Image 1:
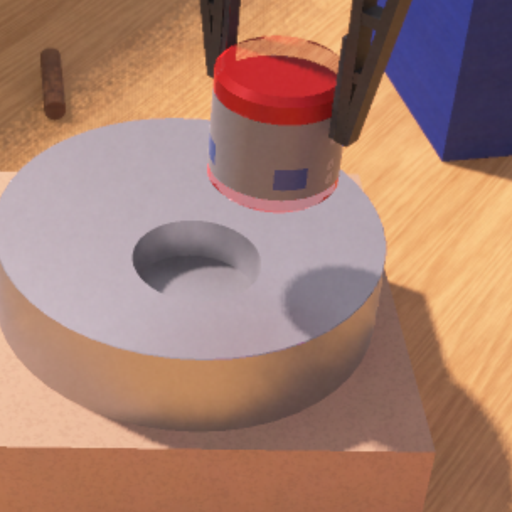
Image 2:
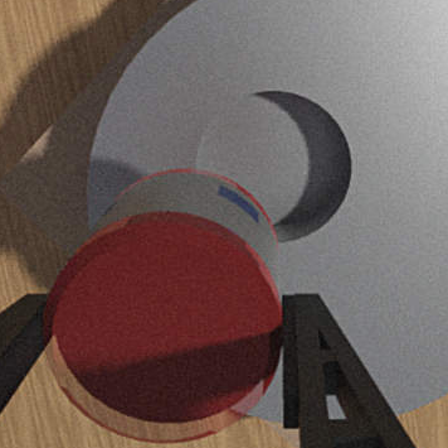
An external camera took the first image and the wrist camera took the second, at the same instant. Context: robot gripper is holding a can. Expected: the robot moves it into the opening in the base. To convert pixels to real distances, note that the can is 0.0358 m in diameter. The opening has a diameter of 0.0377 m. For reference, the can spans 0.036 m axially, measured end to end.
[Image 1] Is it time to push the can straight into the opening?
No. Move the can 18.9 mm left and 2.9 mm away from the camera. Then guide it straight in.

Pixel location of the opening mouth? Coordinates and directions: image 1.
[196, 259]

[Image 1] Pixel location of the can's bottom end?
[271, 178]

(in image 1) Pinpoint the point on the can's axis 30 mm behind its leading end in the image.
[281, 85]

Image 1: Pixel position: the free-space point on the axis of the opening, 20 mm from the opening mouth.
[200, 205]

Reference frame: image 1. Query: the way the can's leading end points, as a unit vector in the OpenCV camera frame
[0.01, 0.82, 0.57]

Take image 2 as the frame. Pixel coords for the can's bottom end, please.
[188, 254]

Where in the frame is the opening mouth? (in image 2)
[273, 168]

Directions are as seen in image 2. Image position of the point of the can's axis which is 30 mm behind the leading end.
[167, 323]

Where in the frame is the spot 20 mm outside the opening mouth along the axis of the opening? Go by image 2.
[273, 190]

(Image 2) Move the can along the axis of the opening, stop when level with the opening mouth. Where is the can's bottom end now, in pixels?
[205, 205]

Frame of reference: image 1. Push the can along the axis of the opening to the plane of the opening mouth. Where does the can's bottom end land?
[261, 272]
